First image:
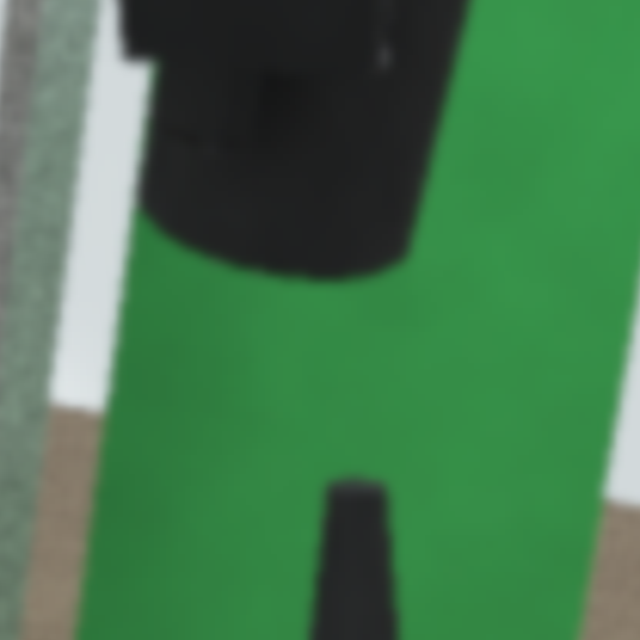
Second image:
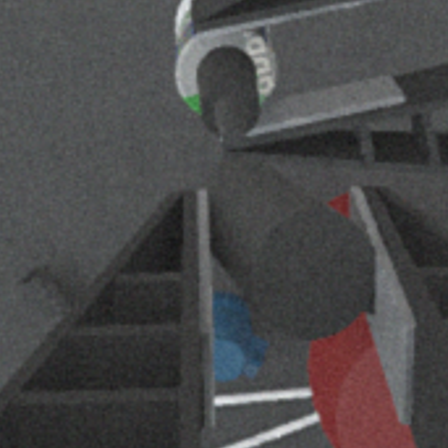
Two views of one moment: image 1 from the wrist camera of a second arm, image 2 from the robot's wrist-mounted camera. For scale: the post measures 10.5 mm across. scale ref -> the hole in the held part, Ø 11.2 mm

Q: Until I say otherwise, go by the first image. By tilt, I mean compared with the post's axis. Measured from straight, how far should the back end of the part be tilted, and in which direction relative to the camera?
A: 14°, away from the camera
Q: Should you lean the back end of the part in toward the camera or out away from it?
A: away
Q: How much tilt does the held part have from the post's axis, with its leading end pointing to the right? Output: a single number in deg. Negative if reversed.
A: -11
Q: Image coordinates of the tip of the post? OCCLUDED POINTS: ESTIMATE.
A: [356, 485]
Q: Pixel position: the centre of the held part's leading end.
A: [271, 222]
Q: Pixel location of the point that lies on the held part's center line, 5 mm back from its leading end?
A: [292, 128]
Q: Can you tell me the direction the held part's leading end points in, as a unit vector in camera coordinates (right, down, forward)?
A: [-0.17, 0.88, 0.43]
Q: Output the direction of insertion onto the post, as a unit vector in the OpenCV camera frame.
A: [0.00, 0.98, 0.19]
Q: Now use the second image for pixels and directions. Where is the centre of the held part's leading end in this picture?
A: [240, 207]
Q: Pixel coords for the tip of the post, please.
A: [233, 138]
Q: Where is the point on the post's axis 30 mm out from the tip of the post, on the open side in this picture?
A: [244, 241]
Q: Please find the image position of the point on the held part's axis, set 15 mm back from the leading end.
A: [273, 237]
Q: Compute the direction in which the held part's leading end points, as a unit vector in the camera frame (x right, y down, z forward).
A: [-0.22, -0.01, 0.97]
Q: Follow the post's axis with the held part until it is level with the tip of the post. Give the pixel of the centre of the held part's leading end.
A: [235, 165]
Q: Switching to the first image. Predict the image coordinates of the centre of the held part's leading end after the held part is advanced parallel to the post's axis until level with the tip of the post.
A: [269, 482]
